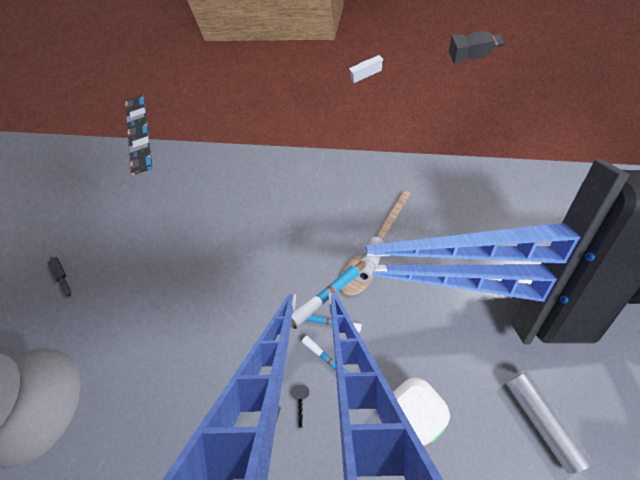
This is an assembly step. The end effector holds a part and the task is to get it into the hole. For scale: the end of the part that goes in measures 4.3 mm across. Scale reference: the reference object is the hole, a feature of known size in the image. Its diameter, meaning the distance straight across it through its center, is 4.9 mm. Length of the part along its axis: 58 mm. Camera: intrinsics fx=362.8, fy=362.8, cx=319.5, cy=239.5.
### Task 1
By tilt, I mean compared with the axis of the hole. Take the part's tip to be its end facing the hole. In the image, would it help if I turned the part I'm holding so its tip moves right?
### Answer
No
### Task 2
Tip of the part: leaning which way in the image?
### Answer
Right
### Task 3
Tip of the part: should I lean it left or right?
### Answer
Left.
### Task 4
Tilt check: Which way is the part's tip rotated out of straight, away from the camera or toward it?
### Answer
The tip is rotated 5° toward the camera.
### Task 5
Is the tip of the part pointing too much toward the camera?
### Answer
Yes
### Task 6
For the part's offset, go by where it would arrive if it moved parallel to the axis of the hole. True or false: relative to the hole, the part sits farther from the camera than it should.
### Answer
False
